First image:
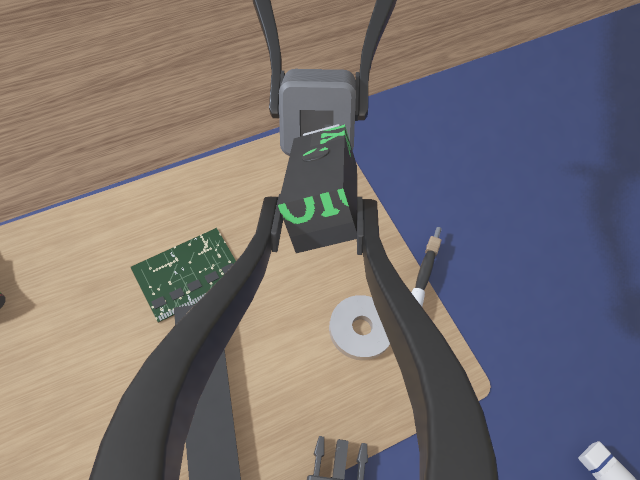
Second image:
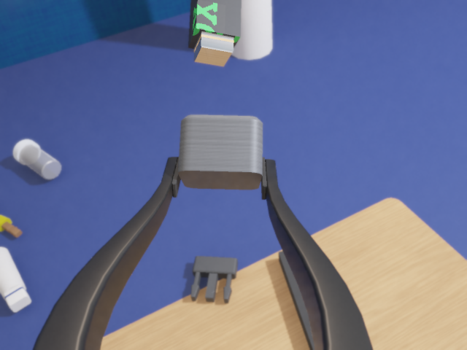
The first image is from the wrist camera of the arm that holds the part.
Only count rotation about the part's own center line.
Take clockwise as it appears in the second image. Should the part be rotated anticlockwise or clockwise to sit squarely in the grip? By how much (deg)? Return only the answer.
17 degrees anticlockwise

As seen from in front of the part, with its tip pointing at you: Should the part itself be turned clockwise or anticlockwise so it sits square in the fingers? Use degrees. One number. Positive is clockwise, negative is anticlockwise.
-17
